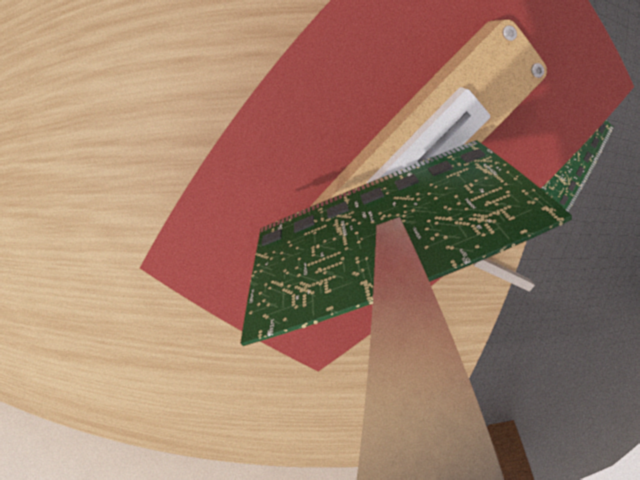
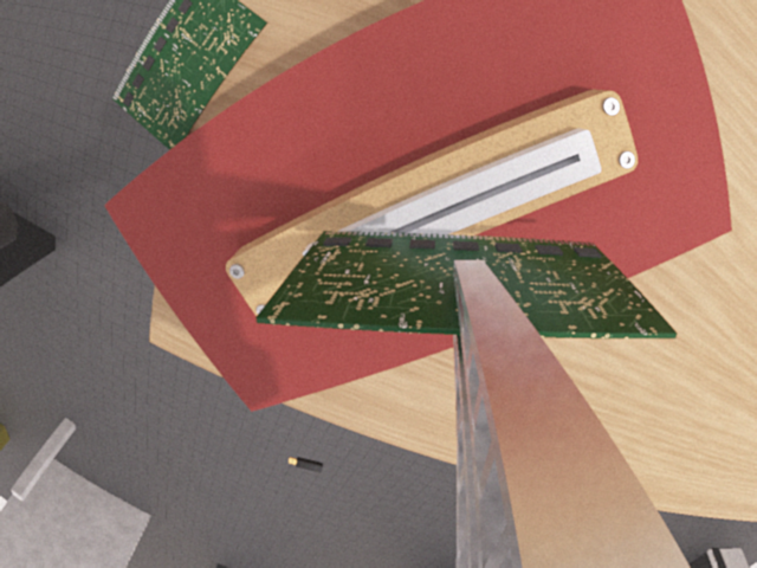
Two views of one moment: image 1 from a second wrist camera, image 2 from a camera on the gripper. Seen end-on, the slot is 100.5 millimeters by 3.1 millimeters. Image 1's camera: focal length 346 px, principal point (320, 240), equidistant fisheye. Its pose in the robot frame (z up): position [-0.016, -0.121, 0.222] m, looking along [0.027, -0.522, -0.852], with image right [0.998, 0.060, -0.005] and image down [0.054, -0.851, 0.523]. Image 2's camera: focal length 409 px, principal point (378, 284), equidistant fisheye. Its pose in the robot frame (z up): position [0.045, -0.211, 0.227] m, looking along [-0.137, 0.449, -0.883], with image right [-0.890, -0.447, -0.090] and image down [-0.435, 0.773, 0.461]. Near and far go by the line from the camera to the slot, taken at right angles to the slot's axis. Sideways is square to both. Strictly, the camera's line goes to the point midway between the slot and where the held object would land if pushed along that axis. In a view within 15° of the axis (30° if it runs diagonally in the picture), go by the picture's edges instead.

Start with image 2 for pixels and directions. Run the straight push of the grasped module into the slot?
No. Swing the grasped module's tail end 3.0° away from the camera, pivoting on its leading end. Roll it 25.8° counterclockwise, as seen from its tail end. Shift the grasped module 1.3 mm left and 10.1 mm toward the camera. Then push it straight in.
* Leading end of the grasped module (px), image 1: (368, 184)
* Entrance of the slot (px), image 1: (384, 197)
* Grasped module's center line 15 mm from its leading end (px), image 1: (375, 200)
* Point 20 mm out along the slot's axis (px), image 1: (393, 219)
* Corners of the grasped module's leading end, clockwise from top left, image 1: (265, 225), (471, 141), (471, 145), (267, 228)
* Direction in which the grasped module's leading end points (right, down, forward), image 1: [-0.04, -0.54, 0.84]
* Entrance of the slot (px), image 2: (450, 209)
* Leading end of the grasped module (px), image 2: (461, 236)
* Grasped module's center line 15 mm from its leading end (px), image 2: (464, 251)
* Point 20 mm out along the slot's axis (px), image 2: (455, 229)
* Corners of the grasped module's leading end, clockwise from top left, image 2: (330, 230), (586, 241), (585, 245), (330, 235)
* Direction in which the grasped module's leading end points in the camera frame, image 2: [0.12, -0.42, 0.90]
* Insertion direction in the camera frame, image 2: [0.09, -0.46, 0.88]
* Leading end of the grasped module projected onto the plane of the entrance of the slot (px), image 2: (460, 235)
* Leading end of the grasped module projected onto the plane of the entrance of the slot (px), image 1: (368, 182)
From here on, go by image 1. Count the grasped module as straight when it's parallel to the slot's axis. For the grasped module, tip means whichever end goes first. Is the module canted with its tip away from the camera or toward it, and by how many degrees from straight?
Tip toward the camera, 2.4°
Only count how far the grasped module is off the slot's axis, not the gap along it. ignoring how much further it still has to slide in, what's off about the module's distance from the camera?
it's too close
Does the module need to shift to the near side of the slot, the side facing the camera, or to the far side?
far
